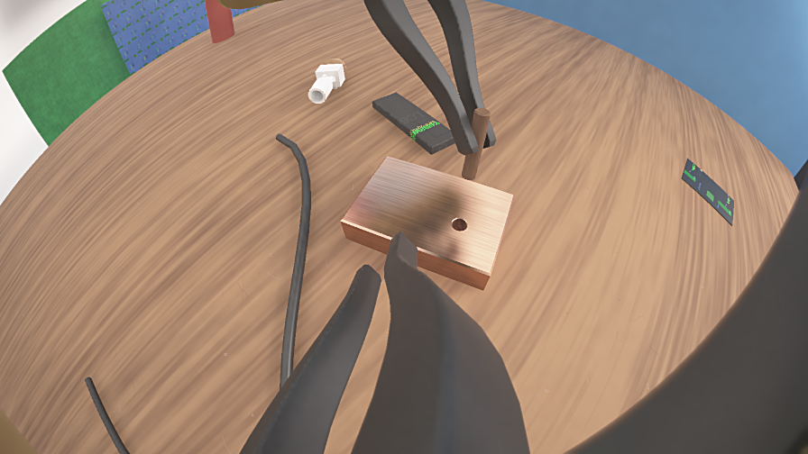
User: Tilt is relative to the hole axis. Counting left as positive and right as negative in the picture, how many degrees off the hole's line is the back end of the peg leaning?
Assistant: -2.4°
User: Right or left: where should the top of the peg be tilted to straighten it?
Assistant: left
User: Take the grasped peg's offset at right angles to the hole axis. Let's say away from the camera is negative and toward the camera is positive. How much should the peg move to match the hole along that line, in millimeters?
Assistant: +6.0 mm
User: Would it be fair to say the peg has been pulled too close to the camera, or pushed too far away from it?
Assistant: pushed
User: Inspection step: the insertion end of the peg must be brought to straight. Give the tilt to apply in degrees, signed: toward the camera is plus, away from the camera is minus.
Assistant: -6.3°
